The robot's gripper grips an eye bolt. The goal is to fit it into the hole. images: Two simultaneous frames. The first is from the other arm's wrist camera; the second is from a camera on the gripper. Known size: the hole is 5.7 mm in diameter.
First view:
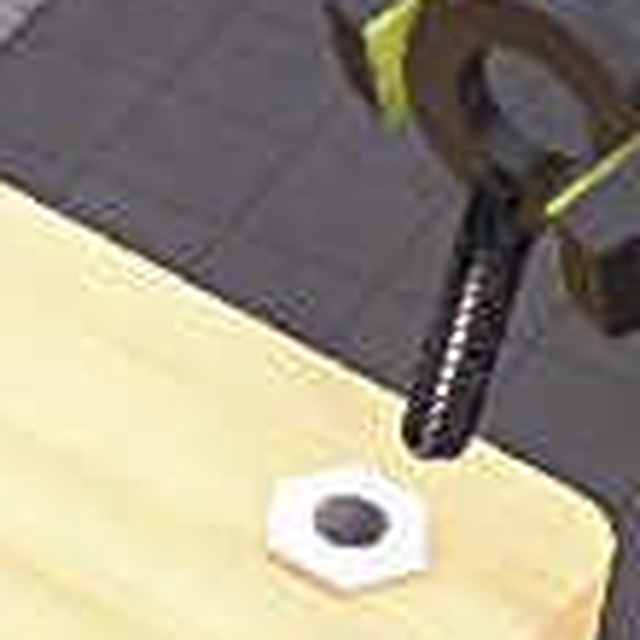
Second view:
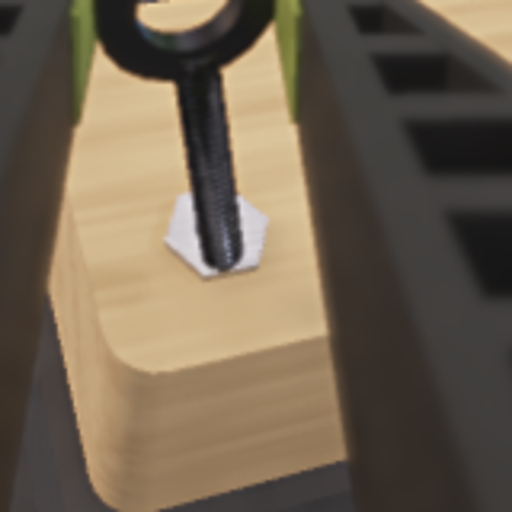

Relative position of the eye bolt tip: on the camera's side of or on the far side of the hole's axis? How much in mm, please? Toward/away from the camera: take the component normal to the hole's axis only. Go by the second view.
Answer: camera's side, 6.7 mm
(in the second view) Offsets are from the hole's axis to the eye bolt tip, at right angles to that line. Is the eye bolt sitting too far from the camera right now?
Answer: No
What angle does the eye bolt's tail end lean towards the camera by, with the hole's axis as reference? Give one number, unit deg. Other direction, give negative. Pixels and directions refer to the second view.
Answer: -3
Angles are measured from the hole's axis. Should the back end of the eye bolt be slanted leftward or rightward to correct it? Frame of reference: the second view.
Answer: It should be slanted rightward.
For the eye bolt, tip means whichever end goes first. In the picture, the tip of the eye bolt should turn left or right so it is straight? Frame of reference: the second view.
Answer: left
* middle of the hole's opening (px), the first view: (349, 520)
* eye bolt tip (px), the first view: (434, 436)
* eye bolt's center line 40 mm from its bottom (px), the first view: (554, 48)
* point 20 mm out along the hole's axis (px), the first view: (381, 296)
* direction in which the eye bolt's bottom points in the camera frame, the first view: [-0.12, 0.54, 0.83]
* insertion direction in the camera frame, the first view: [-0.07, 0.71, 0.70]
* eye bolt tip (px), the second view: (222, 253)
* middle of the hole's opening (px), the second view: (217, 226)
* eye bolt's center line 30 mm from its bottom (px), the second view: (192, 37)
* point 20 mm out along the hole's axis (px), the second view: (238, 106)
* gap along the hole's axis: 4.6 mm
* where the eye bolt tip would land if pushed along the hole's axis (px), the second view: (218, 279)
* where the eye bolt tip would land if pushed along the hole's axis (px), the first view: (426, 485)
